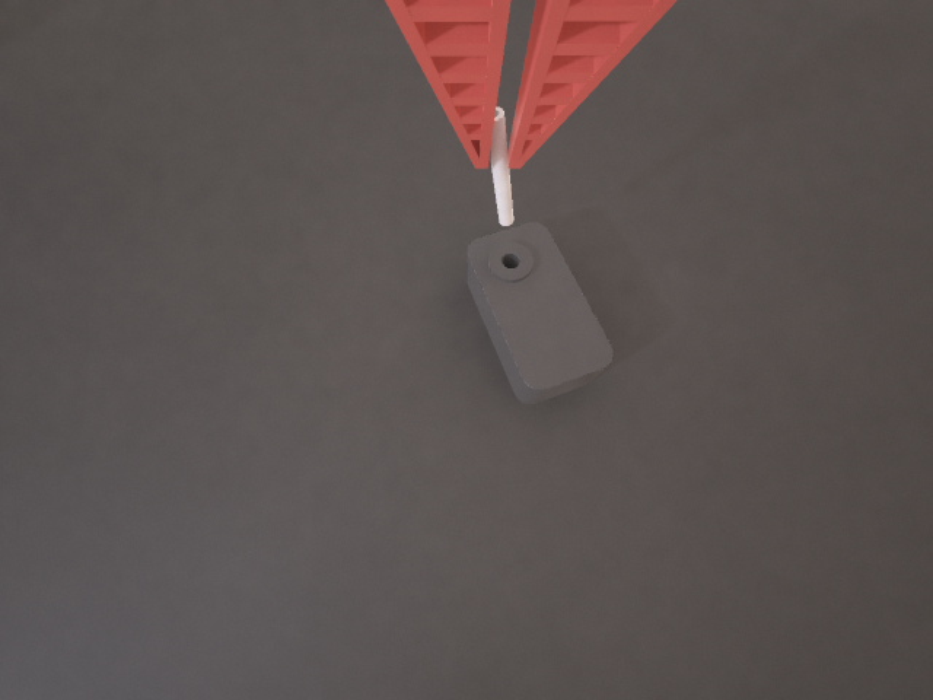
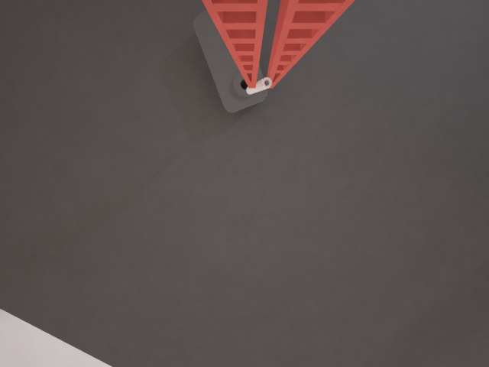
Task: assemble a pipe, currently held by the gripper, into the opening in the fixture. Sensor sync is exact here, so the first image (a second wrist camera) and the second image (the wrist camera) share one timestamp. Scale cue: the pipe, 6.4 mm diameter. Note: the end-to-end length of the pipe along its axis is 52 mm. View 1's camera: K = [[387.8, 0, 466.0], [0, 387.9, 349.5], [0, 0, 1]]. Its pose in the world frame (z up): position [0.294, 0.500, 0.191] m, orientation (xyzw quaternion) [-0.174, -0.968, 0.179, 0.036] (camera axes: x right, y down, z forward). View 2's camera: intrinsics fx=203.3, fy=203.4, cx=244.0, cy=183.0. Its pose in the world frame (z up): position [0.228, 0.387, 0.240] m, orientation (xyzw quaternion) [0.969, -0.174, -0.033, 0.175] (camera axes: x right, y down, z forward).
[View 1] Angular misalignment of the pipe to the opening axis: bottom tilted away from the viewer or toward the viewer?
away
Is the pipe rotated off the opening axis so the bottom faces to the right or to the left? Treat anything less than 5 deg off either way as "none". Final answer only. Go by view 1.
right
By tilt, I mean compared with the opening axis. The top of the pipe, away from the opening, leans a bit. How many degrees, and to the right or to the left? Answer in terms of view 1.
10° to the left
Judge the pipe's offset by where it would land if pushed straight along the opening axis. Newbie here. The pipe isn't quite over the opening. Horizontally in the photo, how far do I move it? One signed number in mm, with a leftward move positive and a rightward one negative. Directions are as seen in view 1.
-5.3 mm
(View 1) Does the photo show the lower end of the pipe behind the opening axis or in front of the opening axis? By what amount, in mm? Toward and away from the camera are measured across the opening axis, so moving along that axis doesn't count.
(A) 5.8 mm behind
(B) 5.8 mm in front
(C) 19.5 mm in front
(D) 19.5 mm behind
A
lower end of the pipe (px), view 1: (506, 220)
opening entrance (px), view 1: (510, 260)
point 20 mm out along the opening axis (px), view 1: (516, 234)
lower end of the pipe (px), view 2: (249, 90)
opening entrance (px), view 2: (245, 84)
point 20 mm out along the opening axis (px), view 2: (245, 81)
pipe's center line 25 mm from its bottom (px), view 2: (256, 87)
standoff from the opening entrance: 21.1 mm
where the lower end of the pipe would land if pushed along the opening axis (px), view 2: (249, 92)
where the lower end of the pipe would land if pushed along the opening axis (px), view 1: (502, 248)
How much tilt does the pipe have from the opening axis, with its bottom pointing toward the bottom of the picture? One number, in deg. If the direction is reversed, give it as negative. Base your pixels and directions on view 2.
1
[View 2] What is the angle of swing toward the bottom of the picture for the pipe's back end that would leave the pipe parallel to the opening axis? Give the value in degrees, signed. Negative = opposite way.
1
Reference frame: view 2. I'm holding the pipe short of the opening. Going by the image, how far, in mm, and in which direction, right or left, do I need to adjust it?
4.1 mm, left
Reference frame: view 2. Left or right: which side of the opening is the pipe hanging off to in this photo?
right
